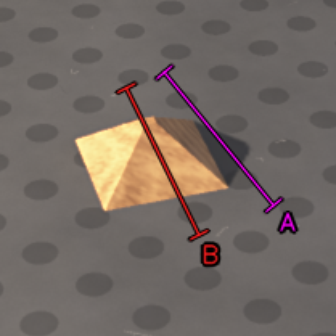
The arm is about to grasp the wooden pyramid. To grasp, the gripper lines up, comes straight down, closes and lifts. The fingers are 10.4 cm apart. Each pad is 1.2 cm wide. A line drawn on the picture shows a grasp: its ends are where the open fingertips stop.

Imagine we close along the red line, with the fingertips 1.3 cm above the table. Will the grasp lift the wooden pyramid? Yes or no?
No
